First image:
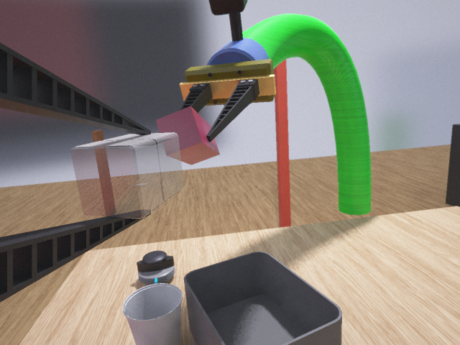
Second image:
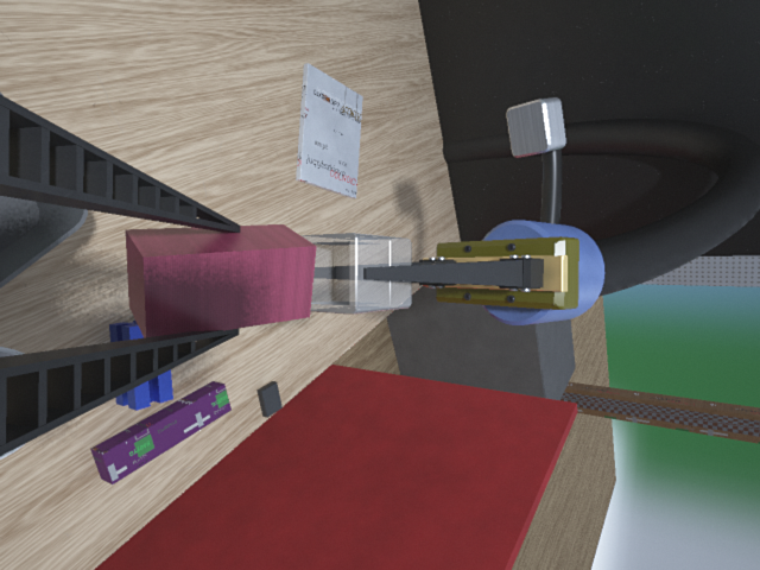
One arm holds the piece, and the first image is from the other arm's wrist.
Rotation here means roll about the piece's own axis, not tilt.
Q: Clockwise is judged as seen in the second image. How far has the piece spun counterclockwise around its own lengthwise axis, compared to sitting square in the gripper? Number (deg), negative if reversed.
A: -21

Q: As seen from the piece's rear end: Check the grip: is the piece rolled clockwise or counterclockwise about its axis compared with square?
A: Clockwise
